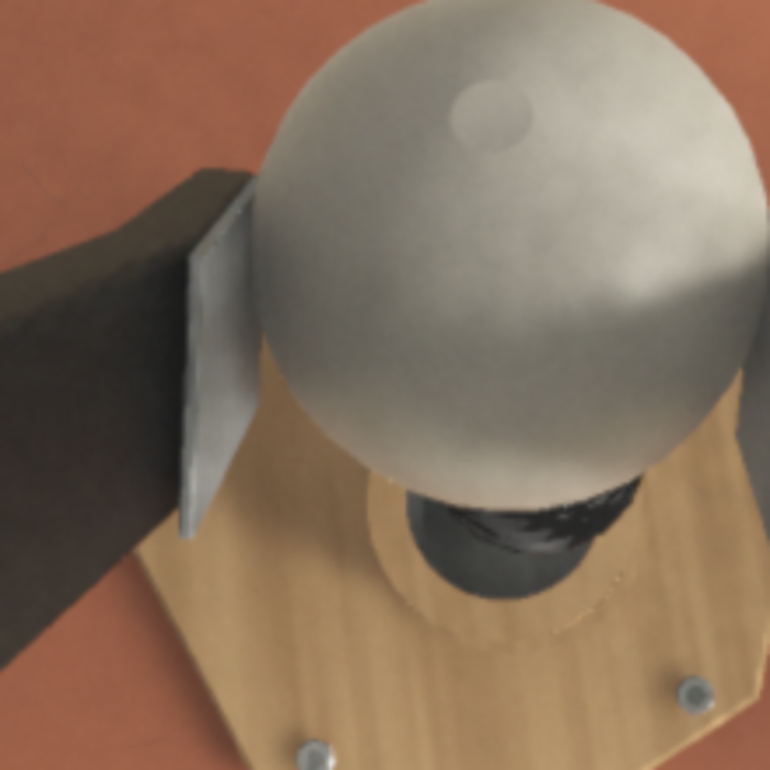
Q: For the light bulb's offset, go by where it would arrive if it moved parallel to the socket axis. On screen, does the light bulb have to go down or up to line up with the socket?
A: Down

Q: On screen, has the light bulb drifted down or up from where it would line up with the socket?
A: Up

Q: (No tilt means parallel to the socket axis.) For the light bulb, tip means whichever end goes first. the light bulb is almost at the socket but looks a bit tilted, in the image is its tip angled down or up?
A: its tip is angled down.

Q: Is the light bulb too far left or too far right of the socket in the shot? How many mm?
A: Right, 6.1 mm

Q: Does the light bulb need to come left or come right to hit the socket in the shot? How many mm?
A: Left, 6.1 mm
